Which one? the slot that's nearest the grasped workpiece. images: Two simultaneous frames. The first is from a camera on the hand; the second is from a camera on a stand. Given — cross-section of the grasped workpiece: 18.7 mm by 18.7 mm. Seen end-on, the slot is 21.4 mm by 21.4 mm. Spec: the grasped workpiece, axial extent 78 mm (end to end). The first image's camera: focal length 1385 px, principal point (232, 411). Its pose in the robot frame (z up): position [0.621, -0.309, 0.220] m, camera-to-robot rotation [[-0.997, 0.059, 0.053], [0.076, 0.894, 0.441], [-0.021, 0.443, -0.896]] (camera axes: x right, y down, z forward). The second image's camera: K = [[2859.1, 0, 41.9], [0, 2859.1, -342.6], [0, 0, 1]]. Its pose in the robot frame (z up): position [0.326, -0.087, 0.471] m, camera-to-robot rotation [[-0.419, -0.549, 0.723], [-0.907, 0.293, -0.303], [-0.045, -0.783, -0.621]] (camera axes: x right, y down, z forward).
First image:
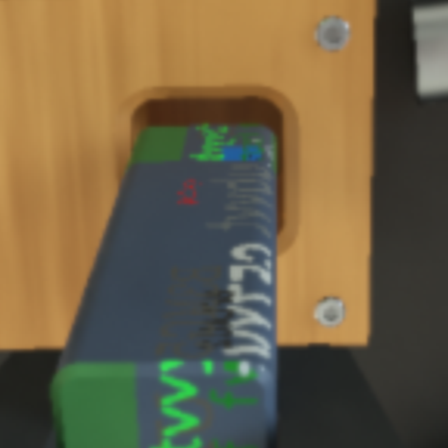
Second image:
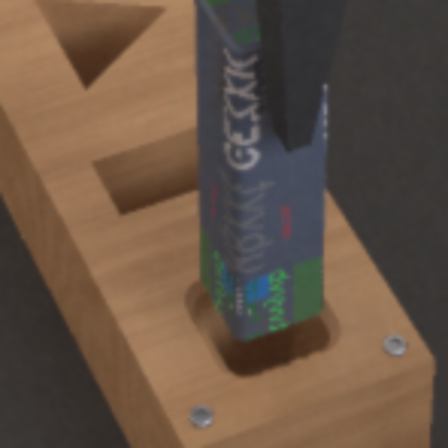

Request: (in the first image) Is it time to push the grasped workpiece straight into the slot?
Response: Yes. It's lined up and straight, so push it straight in.
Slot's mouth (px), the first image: (208, 176)
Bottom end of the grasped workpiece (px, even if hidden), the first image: (207, 191)
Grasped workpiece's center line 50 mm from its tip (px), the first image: (185, 337)
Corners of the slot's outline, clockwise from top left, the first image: (127, 102), (284, 99), (285, 248), (135, 250)
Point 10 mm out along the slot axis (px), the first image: (205, 198)
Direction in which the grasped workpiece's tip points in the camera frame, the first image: [0.03, -0.44, 0.90]
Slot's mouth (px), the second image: (262, 314)
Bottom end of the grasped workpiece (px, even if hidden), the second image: (261, 294)
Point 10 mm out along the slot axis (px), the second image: (262, 280)
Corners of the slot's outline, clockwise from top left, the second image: (187, 292), (288, 256), (337, 337), (234, 375)
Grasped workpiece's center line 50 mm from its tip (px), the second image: (261, 112)
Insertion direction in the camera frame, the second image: [0.05, 0.78, 0.62]
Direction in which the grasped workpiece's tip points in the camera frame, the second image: [0.05, 0.79, 0.62]
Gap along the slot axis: 6.3 mm
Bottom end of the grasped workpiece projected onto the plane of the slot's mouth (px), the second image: (261, 315)
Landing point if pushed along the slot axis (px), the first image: (209, 178)
